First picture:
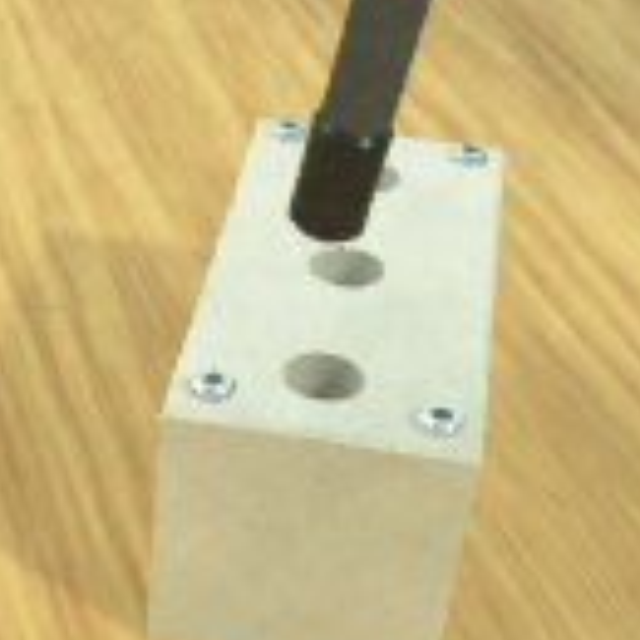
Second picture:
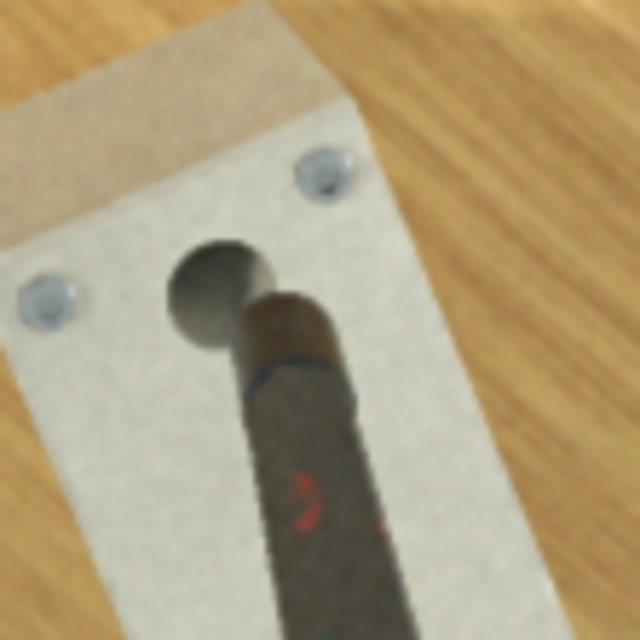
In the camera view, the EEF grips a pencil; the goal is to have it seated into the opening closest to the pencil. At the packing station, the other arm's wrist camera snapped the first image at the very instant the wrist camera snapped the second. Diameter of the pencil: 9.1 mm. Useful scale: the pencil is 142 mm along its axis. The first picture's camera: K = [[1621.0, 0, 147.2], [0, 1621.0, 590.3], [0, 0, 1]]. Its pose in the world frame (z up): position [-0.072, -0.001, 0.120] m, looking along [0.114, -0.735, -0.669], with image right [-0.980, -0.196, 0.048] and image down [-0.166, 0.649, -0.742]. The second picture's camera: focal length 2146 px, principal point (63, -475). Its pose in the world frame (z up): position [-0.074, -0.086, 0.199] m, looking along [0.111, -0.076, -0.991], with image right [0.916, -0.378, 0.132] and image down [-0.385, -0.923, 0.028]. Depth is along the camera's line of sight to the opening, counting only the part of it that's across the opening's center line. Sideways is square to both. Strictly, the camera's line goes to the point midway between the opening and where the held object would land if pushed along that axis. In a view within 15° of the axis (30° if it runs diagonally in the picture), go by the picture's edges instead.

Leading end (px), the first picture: (324, 226)
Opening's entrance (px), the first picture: (323, 376)
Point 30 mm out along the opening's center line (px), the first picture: (355, 160)
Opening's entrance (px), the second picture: (222, 295)
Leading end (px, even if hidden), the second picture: (282, 339)
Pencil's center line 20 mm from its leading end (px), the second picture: (309, 454)
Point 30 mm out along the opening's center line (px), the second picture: (299, 438)
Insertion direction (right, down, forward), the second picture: [-0.13, -0.03, 0.99]
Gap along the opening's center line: 24 mm
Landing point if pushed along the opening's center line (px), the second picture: (223, 236)
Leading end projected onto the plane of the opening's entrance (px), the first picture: (301, 396)
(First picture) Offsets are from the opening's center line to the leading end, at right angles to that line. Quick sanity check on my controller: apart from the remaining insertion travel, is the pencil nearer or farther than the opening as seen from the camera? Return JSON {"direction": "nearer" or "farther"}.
{"direction": "nearer"}
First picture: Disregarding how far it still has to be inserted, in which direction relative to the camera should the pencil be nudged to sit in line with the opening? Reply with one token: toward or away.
away
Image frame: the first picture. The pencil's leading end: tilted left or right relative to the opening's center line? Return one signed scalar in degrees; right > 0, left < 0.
-8
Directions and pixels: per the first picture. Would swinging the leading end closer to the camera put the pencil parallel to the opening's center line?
Yes
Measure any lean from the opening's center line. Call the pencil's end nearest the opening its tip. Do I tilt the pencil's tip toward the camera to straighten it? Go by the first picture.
Yes.
